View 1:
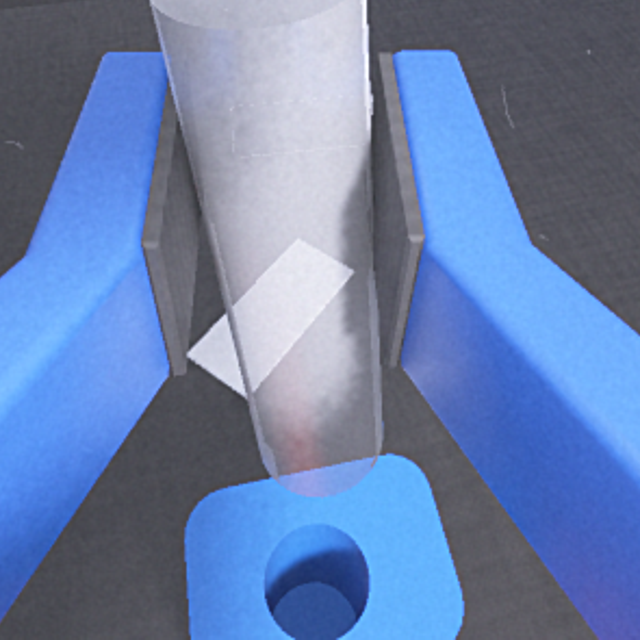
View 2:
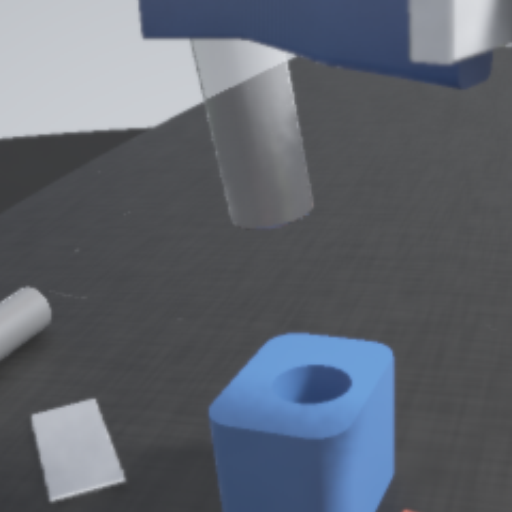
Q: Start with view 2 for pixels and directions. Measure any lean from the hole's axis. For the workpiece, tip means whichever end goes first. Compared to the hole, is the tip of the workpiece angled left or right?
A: Right.
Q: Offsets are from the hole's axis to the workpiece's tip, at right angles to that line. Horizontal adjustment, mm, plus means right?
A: 7 mm
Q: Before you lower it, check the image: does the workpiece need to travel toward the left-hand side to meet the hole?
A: No
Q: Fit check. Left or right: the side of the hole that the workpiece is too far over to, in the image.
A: Left
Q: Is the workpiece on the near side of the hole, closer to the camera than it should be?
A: No
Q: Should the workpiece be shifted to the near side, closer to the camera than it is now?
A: Yes
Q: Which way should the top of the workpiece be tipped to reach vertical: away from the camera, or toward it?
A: away
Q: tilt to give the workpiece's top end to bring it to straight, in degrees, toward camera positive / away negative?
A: -3°
